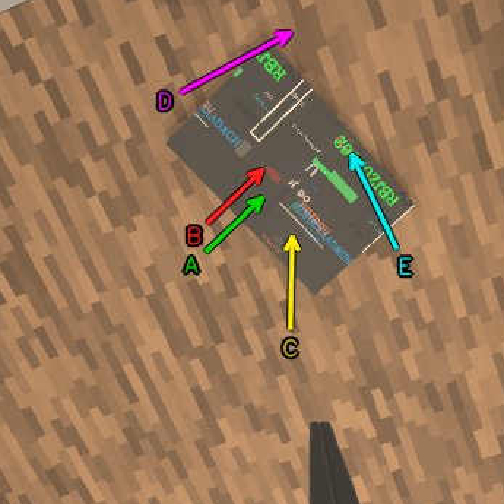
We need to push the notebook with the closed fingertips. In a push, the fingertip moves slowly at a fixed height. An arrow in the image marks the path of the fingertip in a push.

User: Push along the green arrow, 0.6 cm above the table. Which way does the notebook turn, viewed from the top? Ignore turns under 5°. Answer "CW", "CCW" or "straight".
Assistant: straight
